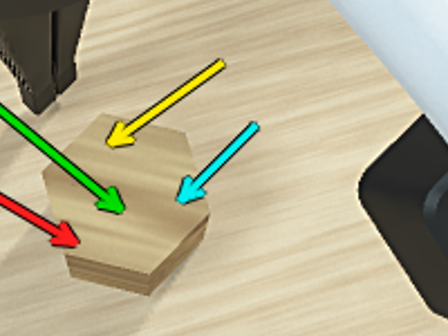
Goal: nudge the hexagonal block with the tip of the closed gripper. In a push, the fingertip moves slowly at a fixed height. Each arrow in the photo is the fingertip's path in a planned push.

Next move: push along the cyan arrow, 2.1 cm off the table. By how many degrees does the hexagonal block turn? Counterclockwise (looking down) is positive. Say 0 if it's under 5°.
-16
